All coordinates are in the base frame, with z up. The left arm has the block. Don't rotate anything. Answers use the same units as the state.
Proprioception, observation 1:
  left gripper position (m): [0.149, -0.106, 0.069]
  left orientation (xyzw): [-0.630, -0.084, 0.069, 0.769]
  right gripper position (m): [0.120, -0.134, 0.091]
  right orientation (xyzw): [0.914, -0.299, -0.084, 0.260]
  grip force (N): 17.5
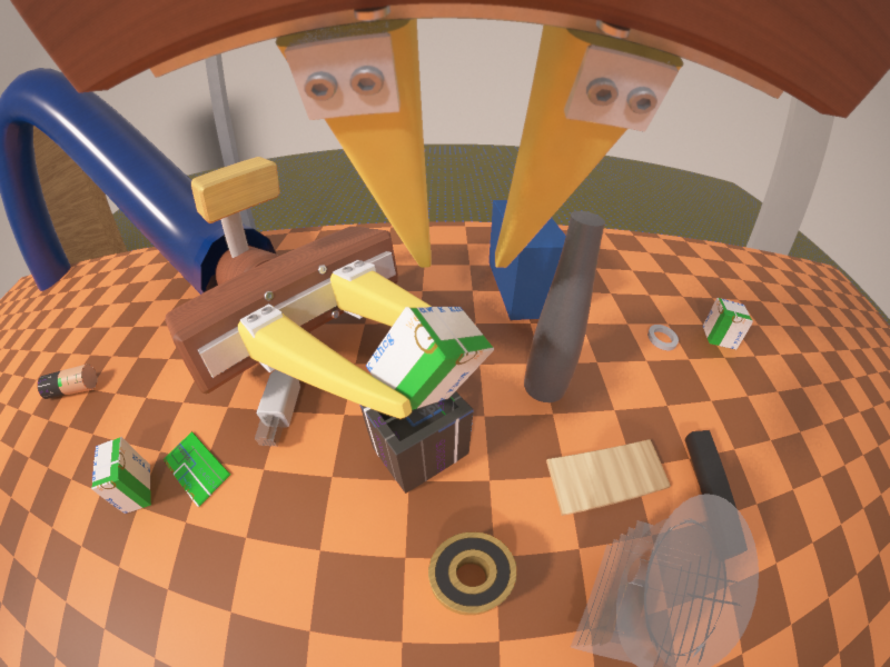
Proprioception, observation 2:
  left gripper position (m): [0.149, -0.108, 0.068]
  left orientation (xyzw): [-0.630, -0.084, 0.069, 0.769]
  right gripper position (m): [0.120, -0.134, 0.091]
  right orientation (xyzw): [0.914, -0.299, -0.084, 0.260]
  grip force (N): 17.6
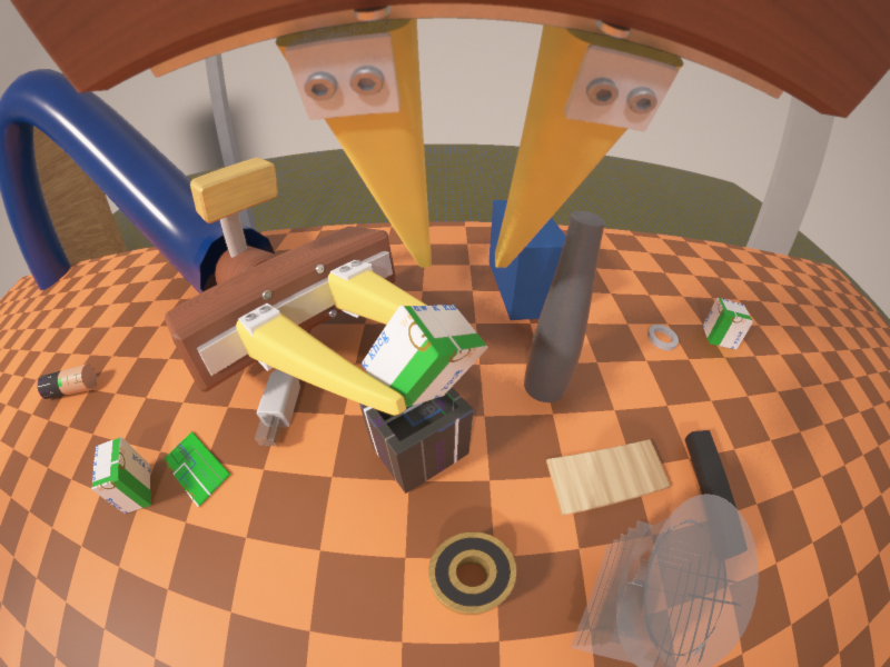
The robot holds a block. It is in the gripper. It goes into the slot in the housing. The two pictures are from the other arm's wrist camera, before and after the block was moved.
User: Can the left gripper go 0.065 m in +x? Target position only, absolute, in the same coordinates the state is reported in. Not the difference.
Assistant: [0.214, -0.108, 0.068]
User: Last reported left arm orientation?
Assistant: [-0.630, -0.084, 0.069, 0.769]
